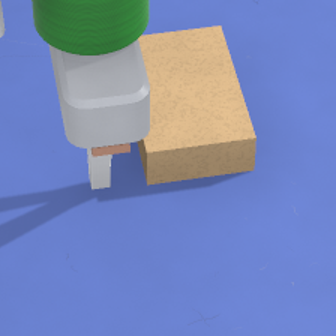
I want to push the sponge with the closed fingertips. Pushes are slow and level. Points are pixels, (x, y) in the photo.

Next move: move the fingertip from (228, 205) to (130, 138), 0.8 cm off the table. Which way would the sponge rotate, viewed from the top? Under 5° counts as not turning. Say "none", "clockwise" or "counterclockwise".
clockwise
